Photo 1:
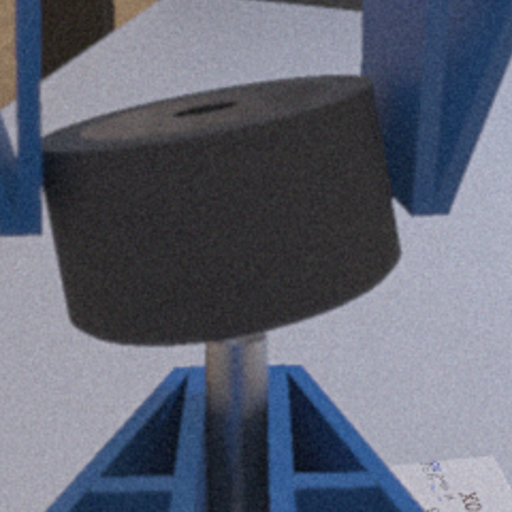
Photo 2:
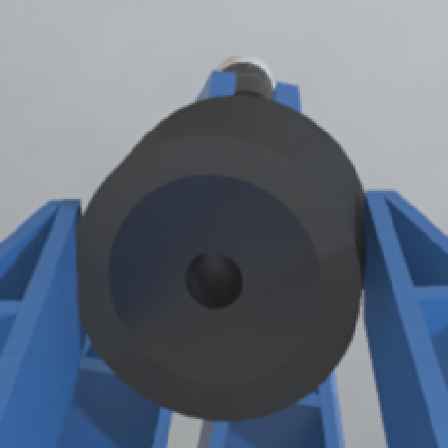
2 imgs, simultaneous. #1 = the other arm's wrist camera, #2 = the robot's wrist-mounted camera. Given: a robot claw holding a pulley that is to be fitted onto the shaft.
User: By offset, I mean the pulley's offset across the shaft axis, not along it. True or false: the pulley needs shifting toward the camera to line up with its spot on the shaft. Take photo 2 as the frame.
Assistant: True
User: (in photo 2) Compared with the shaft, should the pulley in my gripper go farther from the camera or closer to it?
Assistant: It should go closer to the camera.
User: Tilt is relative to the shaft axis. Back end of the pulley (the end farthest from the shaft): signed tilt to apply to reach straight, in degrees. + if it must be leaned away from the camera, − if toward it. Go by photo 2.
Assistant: -3°
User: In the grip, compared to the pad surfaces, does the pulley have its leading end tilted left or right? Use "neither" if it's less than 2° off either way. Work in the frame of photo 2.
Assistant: Right
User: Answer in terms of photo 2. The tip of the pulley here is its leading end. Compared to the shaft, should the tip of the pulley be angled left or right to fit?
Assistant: Left.
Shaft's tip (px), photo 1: [236, 332]
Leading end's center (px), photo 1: [237, 283]
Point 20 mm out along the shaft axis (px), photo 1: [233, 138]
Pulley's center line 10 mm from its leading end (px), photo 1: [219, 187]
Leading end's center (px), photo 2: [241, 219]
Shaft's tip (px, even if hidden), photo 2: [243, 190]
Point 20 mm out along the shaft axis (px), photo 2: [243, 244]
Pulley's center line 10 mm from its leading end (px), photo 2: [227, 251]
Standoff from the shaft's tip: 5.5 mm
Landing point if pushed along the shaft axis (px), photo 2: [241, 205]
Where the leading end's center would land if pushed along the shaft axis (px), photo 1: [237, 337]
